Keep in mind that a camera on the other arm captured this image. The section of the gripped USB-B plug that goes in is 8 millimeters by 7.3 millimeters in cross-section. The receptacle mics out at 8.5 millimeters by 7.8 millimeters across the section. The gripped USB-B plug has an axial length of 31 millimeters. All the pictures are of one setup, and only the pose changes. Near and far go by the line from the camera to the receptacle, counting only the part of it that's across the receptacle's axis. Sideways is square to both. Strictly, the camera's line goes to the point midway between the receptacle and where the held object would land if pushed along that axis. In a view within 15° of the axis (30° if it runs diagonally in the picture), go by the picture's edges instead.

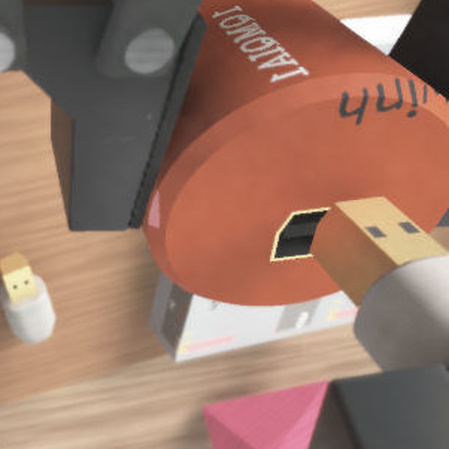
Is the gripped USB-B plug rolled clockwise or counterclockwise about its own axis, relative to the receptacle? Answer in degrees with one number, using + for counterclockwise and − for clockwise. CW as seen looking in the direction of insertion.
-3.7
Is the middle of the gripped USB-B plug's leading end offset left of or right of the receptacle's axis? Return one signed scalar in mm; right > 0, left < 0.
+4

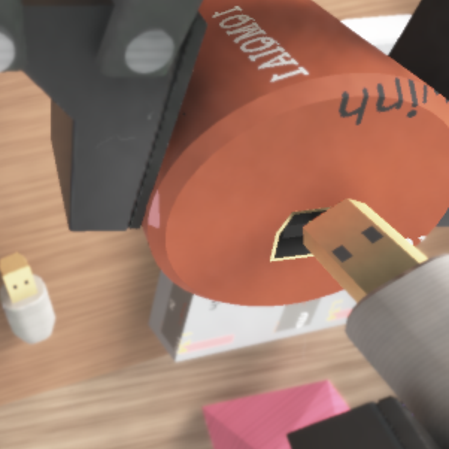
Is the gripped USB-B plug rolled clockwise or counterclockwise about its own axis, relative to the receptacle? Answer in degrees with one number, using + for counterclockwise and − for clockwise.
+34.7
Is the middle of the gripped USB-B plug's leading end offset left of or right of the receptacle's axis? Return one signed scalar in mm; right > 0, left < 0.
+2

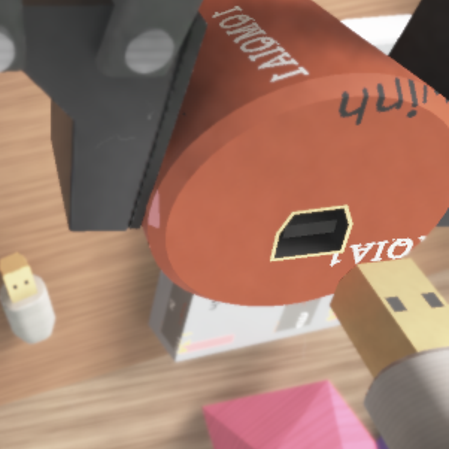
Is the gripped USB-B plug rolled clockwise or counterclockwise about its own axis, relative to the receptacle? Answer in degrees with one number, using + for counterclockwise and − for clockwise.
0.0
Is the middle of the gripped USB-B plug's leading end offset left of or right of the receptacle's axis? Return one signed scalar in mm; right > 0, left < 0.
+2

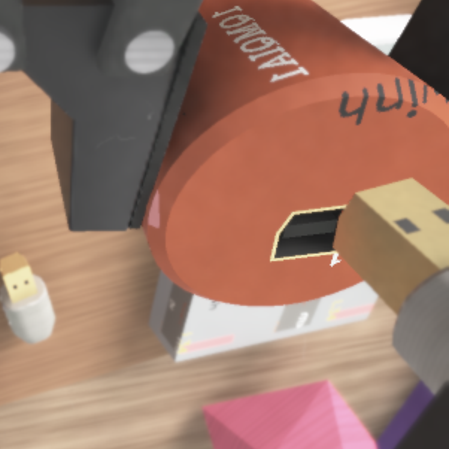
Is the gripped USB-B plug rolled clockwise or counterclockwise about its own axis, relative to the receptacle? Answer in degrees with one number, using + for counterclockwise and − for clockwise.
+4.1
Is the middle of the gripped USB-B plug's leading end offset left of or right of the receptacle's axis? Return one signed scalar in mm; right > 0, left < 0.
+6
